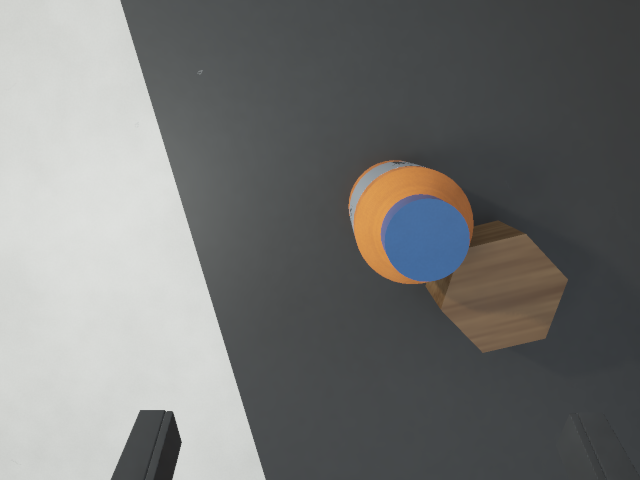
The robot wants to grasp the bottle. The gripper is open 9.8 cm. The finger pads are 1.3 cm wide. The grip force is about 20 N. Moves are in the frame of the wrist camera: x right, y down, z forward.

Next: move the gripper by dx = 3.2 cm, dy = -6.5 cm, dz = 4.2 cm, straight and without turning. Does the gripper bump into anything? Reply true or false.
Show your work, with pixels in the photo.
Path of the gripper's tip: (368, 427) to (451, 189)
Height above the table: 14.0 cm to 8.6 cm
Nothing is in the way.
Answer: false

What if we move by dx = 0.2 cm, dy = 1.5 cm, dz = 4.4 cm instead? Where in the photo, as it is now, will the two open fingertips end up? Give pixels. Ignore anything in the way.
(219, 424) and (508, 426)

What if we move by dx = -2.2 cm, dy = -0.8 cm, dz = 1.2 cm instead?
(110, 381) and (461, 383)
